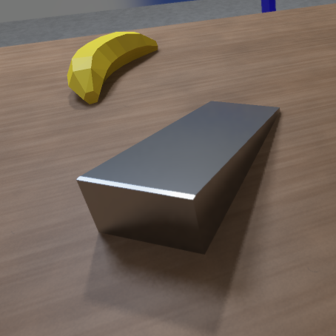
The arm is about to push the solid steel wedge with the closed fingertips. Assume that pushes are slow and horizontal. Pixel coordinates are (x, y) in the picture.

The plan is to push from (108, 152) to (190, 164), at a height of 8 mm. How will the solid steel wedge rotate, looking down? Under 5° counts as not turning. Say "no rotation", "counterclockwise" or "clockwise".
no rotation
